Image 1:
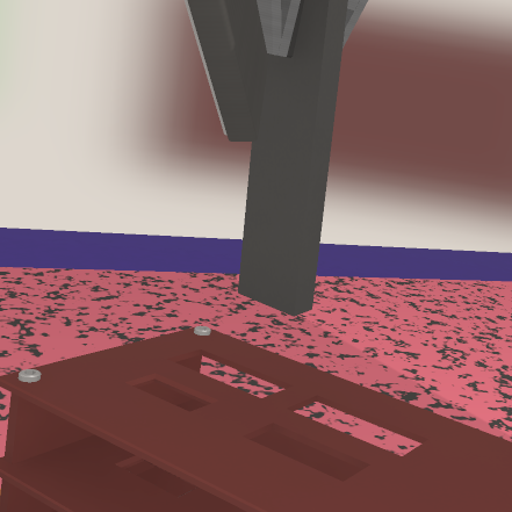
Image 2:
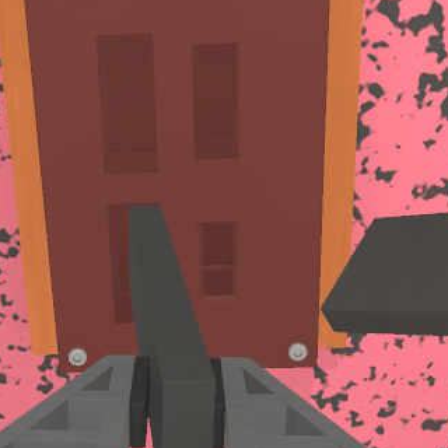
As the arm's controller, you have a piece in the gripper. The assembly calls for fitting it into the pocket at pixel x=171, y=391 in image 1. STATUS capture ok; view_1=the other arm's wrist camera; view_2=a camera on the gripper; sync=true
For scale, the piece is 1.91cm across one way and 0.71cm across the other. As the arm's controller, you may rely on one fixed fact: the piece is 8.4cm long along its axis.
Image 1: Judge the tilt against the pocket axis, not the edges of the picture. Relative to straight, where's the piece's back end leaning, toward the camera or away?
It's leaning toward the camera.
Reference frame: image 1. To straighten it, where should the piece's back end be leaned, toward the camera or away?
It should be leaned away from the camera.
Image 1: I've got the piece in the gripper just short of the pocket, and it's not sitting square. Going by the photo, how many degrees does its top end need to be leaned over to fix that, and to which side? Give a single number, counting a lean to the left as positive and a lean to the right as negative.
-2°
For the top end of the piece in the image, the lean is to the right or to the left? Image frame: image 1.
left
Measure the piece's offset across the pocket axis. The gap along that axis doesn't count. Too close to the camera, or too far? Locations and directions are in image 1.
Too far.
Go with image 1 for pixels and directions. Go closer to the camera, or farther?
Closer.
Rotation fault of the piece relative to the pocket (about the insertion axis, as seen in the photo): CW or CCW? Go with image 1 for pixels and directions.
CW
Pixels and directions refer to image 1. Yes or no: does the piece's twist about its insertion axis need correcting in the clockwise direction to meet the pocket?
No
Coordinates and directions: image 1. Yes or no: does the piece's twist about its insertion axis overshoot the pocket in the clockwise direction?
Yes
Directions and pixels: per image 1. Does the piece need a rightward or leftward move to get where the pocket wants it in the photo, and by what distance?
Leftward, 22.3 mm
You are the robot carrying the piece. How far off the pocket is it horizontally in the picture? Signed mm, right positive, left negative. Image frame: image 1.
+22.3 mm
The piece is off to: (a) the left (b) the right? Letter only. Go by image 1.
b
